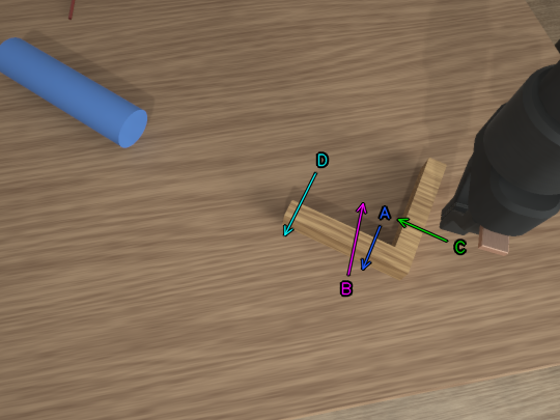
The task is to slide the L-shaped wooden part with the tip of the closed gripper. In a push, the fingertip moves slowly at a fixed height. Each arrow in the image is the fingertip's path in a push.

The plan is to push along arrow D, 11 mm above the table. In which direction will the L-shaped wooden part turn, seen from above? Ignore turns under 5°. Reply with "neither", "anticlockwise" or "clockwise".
anticlockwise

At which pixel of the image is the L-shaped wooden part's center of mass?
[379, 225]

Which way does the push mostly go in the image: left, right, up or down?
down

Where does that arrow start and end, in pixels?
From [315, 173] to [284, 234]
